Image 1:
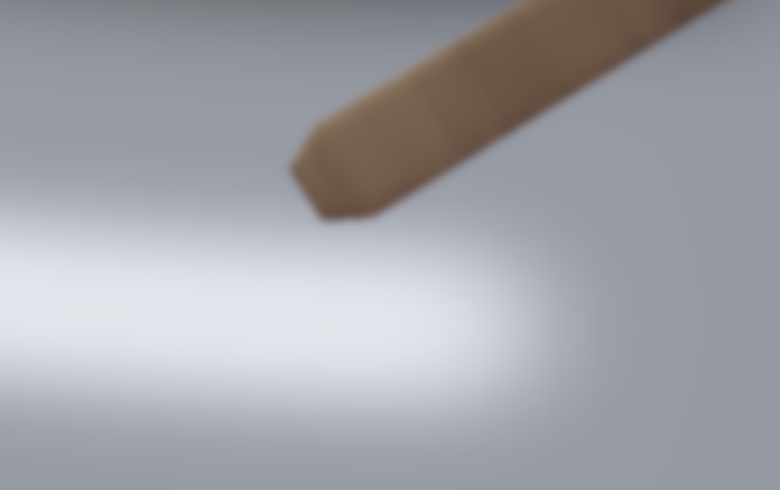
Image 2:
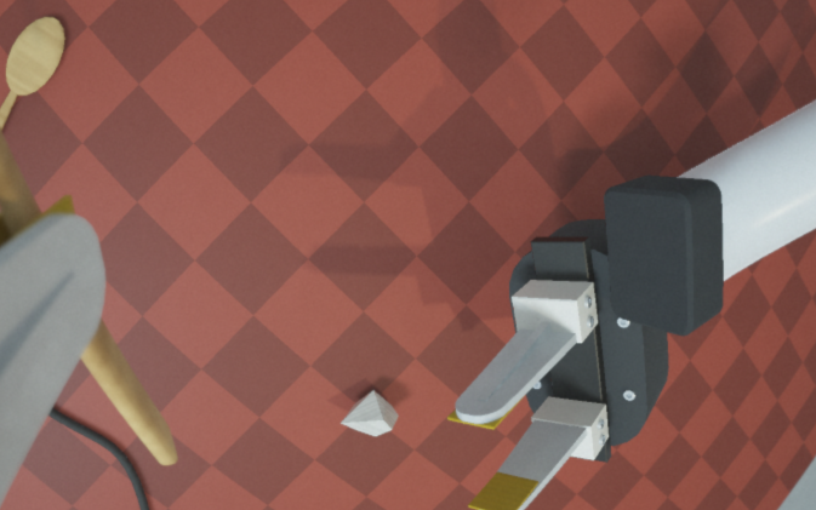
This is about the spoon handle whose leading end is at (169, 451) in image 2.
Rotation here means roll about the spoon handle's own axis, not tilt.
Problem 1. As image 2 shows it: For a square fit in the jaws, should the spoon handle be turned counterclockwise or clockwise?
Clockwise
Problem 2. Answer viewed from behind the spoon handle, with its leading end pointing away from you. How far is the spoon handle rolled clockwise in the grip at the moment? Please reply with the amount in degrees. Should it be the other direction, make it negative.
-26.8
